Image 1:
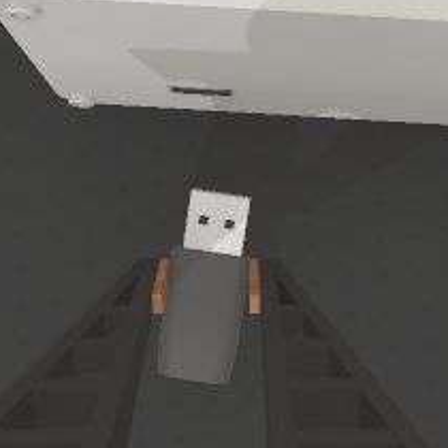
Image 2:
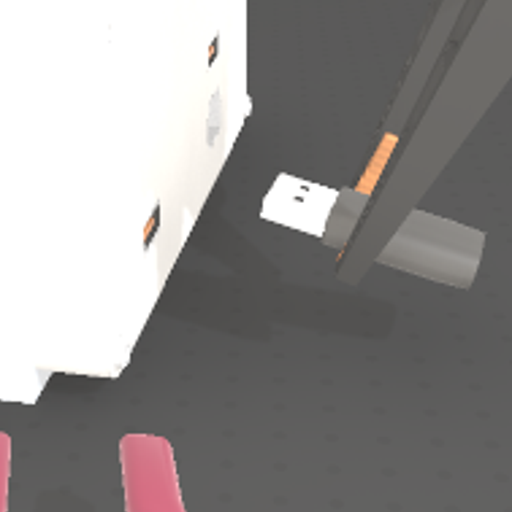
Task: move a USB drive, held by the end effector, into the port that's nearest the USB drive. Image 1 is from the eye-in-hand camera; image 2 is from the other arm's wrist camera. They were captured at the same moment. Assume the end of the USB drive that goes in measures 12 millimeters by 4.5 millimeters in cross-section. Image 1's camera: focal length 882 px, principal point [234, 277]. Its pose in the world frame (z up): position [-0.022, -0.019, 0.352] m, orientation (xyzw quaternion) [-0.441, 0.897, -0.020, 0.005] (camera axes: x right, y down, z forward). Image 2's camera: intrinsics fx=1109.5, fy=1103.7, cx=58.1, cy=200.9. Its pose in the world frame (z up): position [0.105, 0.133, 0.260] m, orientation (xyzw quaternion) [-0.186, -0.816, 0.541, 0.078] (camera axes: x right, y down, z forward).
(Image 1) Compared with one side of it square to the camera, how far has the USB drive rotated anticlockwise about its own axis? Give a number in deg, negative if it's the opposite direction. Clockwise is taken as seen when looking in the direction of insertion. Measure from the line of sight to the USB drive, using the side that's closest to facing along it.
1.8
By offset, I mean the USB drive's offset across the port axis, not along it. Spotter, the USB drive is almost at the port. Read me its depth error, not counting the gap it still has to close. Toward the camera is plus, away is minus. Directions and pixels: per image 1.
+6.2 mm
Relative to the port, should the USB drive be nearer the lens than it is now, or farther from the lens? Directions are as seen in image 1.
Farther
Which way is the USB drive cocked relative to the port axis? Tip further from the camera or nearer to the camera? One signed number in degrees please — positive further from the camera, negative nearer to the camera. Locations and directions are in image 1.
-13.7
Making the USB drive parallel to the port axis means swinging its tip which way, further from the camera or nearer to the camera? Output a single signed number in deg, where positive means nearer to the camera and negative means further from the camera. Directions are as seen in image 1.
-13.7
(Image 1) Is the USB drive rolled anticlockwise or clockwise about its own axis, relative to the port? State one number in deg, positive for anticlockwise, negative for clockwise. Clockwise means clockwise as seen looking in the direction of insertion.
0.9
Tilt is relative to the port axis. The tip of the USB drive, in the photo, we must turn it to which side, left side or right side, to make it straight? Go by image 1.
left
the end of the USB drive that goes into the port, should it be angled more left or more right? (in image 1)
left
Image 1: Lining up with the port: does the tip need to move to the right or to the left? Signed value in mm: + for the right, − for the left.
-5.3
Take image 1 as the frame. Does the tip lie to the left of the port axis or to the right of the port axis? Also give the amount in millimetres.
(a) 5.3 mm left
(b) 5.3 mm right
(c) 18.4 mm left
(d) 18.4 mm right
b
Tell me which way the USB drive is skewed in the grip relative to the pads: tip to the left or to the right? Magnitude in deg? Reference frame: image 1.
Right, 9.0 degrees
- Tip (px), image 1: [221, 193]
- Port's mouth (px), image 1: [201, 91]
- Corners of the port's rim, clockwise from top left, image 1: [171, 86], [232, 90], [231, 96], [172, 92]
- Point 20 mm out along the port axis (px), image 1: [196, 185]
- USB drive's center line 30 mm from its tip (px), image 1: [199, 334]
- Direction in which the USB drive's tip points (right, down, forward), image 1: [0.16, -0.97, -0.19]
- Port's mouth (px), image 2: [151, 227]
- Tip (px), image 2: [270, 194]
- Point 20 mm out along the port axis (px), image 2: [254, 234]
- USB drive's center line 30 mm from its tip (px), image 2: [427, 245]
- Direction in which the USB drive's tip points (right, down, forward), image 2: [-0.90, -0.31, 0.29]
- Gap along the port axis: 22.2 mm
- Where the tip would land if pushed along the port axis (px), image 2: [157, 187]
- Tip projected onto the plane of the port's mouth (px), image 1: [227, 85]
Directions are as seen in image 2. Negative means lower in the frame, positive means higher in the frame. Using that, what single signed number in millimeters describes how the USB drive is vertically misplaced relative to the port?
+7.8 mm
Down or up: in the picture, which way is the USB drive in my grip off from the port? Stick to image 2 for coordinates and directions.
up
